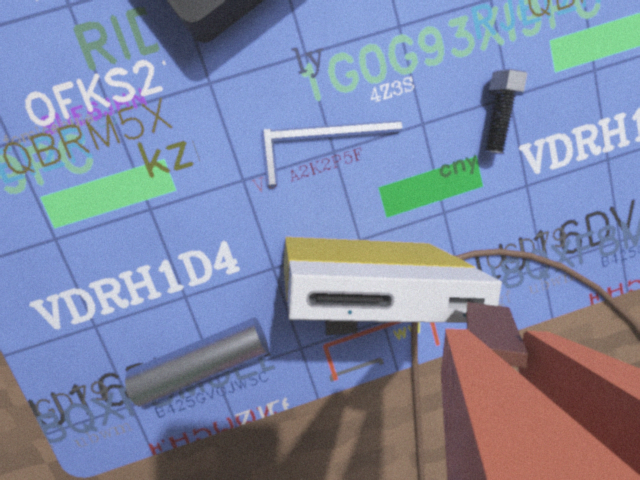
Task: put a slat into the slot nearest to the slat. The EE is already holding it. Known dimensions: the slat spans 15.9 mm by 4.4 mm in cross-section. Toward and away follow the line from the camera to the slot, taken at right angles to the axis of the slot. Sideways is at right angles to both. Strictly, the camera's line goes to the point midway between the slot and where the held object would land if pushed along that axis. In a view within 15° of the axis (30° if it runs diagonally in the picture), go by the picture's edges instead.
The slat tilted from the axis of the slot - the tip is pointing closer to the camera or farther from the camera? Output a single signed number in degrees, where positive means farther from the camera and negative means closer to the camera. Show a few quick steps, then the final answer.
Tip at [487, 309]
30 mm back along its center line: [492, 334]
If it were straight, that would be at [533, 341]
The difference has a component of 30.0 px closer to the camera
At about 2.63 px/mm, that's 30.0 / 2.63 = 11.4 mm
Its back end leans asin(11.4 / 30) = 22° that way, so its tip points farther from the camera
=> 22
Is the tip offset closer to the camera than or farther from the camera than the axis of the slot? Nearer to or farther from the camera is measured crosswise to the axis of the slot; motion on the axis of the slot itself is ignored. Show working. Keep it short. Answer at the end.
Tip at [487, 309], slot at [466, 303]
Gap along the axis ≈ 11.9 mm
Pushed straight in, it lands at [473, 300]
Its miss has a component of 3.5 px farther from the camera
Scale that way ≈ 2.09 px/mm
Offset = 3.5 / 2.09 = 1.7 mm
=> farther
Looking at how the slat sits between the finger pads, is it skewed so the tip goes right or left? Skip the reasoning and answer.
right
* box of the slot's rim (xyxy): [447, 296, 485, 309]
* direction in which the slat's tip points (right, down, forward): [0.33, -0.12, 0.94]
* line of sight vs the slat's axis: 16 deg
